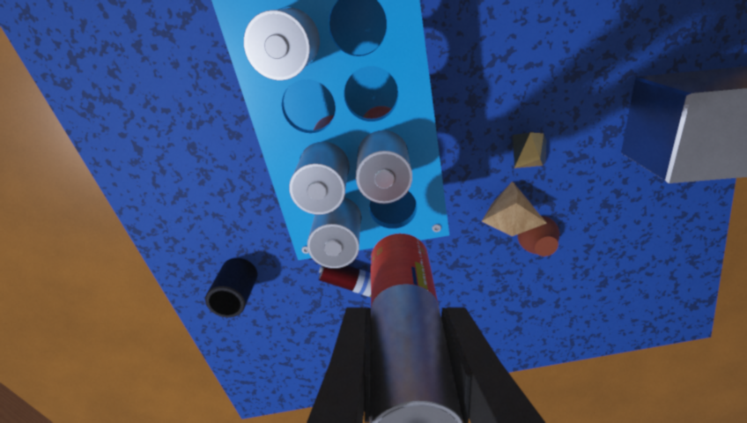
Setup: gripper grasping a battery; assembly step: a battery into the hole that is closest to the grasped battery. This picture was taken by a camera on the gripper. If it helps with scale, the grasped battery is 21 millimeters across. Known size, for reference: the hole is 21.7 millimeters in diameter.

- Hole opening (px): (393, 208)
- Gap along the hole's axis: 38.6 mm

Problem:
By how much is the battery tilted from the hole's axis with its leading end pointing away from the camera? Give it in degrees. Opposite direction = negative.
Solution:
0
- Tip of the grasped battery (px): (399, 257)
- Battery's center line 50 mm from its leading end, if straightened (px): (409, 363)

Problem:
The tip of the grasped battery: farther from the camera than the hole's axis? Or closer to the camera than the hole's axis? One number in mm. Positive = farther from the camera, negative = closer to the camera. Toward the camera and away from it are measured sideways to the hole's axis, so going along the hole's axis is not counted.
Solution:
+0.9
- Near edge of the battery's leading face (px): (397, 232)
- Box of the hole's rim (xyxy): [369, 186, 417, 228]
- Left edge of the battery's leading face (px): (371, 259)

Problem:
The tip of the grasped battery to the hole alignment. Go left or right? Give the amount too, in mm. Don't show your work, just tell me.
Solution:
Left, 0.7 mm
